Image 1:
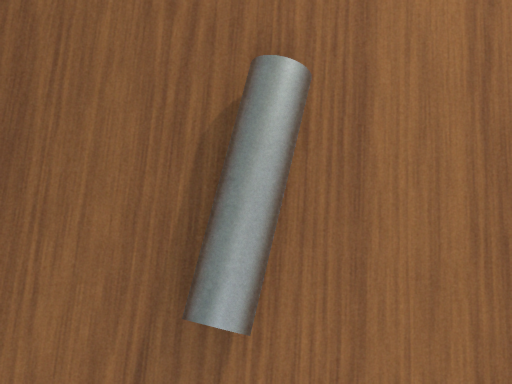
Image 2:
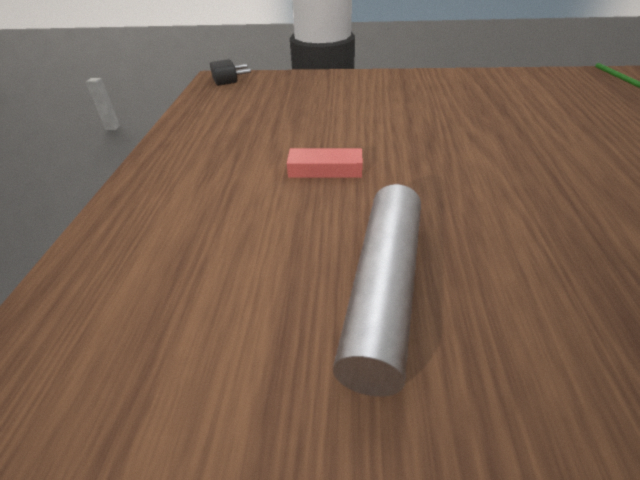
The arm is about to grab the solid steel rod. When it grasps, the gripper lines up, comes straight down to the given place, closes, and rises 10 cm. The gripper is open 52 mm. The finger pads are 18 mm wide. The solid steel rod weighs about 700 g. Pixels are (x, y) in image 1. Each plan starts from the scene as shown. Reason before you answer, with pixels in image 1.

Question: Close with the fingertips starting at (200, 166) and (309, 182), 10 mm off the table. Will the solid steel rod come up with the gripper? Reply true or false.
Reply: Way in: clear.
The fingers overlap it by 21 mm from their tips.
Width at the pads: 31 mm
Once gripped, the pads press on it head-on.
Weight: about 700 g
Center of mass: (250, 191), 10 mm horizontally from the middle of where it's gripped
The pads can hold that.
Answer: true

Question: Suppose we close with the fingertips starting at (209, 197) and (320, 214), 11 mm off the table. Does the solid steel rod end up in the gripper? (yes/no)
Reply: Way in: clear.
The fingers overlap it by 19 mm from their tips.
Width at the pads: 30 mm
Once gripped, the pads press on it head-on.
Weight: about 700 g
Center of mass: (250, 191), 5 mm horizontally from the middle of where it's gripped
The pads can hold that.
Answer: yes
